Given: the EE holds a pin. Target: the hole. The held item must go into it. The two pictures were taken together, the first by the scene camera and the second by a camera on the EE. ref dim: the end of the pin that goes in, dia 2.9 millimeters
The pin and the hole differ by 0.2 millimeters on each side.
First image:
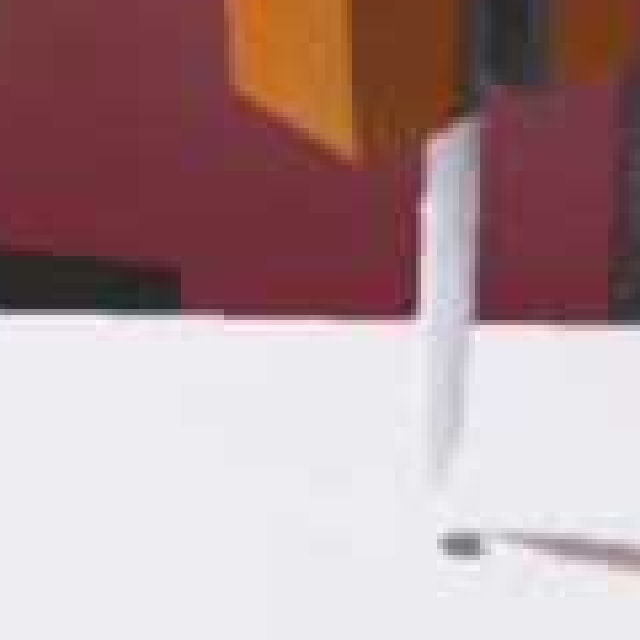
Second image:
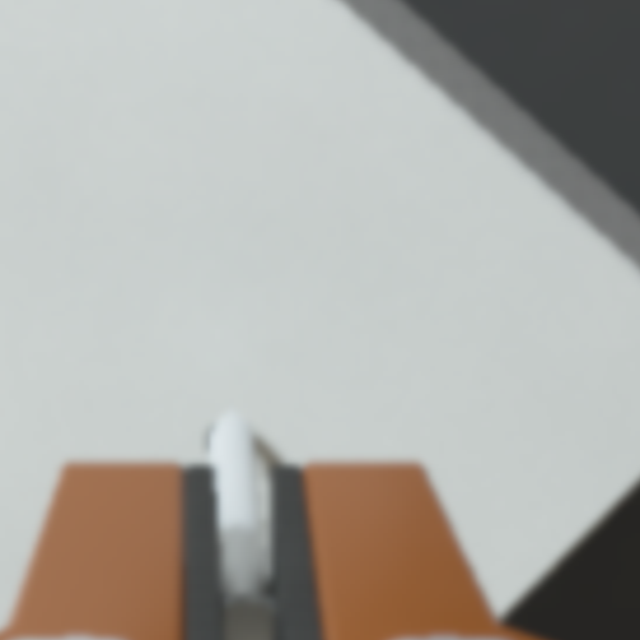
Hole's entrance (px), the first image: (466, 544)
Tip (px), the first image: (436, 487)
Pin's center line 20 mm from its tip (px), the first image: (451, 190)
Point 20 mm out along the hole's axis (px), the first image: (472, 244)
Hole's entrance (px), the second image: (229, 441)
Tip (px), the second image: (231, 413)
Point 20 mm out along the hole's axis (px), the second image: (235, 553)
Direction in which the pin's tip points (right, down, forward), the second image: [0.00, -0.26, 0.97]
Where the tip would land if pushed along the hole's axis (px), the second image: (231, 401)
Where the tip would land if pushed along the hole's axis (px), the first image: (435, 523)

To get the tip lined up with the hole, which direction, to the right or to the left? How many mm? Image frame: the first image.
Right, 1.8 mm

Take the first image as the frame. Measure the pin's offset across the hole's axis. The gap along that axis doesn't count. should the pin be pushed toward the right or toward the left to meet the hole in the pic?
toward the right

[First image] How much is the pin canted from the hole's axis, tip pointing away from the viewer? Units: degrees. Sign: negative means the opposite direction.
1.5

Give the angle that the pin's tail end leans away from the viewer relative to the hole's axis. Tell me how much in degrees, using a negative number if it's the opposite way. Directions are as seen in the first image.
-1.5

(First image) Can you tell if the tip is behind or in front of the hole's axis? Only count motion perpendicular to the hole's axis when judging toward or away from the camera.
Behind

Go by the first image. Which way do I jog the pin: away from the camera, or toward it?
toward
